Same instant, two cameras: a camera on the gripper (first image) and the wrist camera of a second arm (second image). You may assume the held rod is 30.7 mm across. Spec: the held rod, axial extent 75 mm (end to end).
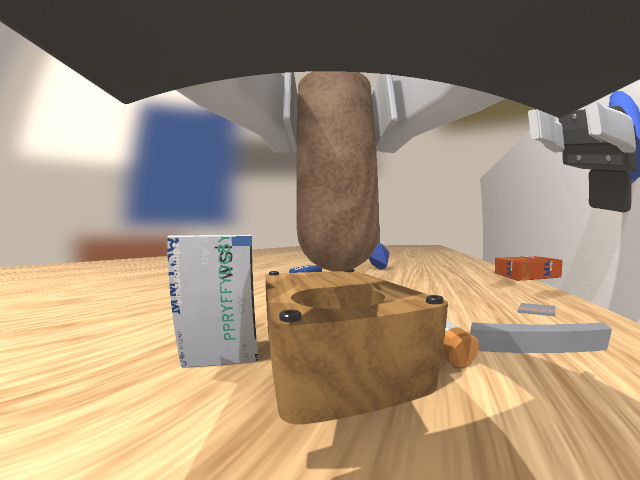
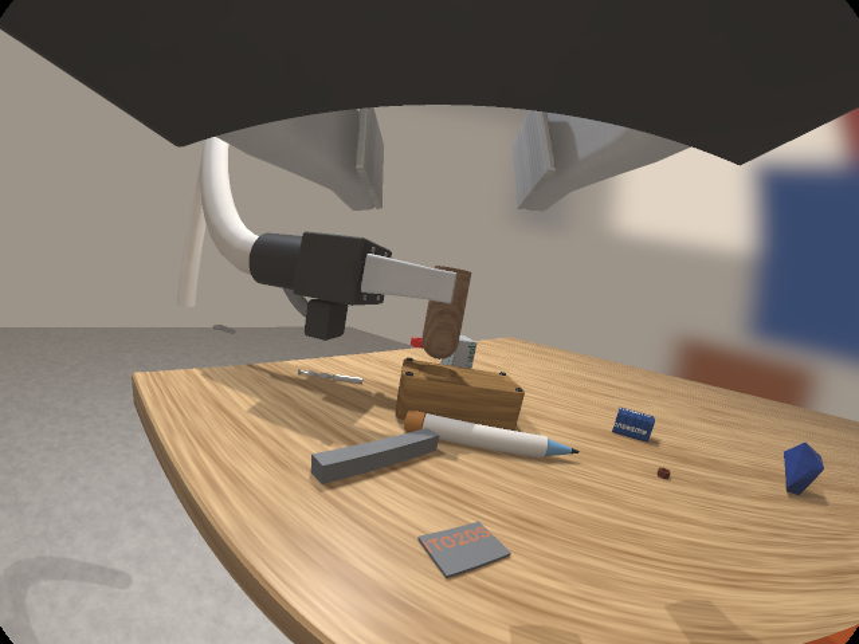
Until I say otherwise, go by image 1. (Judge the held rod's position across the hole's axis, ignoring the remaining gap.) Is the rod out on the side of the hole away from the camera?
No

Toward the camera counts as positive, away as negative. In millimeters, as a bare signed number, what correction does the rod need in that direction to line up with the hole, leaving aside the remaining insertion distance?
-1.9
